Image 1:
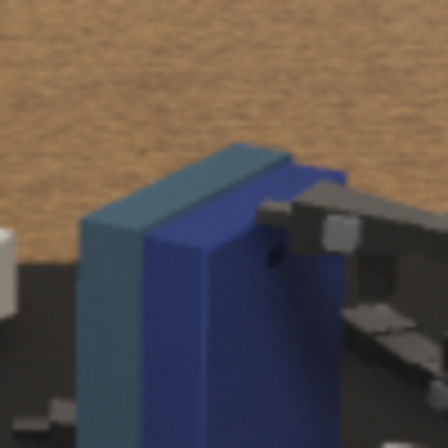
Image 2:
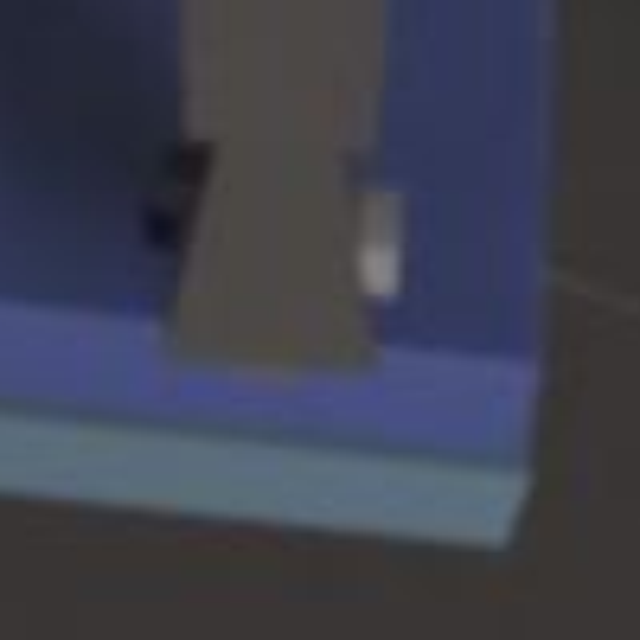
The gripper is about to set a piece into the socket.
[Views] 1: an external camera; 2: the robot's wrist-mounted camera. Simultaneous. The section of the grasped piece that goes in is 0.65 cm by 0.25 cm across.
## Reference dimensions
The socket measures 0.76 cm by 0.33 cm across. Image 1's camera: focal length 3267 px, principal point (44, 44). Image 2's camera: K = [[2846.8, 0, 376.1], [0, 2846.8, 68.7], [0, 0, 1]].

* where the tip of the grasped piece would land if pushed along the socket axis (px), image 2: (271, 365)
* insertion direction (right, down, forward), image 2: [-0.14, 0.57, 0.81]
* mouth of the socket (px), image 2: (192, 229)
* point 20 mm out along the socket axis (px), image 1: (380, 276)
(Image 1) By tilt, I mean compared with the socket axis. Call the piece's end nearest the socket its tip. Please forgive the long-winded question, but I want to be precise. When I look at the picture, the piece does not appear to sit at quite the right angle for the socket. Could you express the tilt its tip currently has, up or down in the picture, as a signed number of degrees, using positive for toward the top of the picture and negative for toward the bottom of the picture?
-2°
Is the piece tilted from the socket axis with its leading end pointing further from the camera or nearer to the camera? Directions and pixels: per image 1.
nearer
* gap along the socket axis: 0.4 mm
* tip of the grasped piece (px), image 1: (262, 210)
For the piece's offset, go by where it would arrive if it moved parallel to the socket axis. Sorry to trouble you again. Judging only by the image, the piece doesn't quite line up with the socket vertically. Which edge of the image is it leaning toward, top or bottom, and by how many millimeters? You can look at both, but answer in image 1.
Top, 7.4 mm
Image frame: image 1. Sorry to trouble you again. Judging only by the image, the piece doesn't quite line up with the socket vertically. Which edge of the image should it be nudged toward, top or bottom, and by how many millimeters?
Bottom, 7.4 mm
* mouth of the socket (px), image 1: (276, 256)
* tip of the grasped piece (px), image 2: (272, 363)
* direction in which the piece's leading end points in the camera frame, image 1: [-0.89, -0.11, 0.44]
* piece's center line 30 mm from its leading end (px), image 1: (427, 233)
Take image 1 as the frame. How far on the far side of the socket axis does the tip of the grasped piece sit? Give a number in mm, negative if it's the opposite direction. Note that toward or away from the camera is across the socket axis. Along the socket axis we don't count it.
-9.4
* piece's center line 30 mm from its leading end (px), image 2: (282, 120)
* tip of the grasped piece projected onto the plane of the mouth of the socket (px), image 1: (260, 210)
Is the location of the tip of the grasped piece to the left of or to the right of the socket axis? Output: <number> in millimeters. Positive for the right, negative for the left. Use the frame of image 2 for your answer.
7.1
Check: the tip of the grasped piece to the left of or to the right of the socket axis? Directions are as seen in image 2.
right
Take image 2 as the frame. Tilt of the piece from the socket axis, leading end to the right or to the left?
right
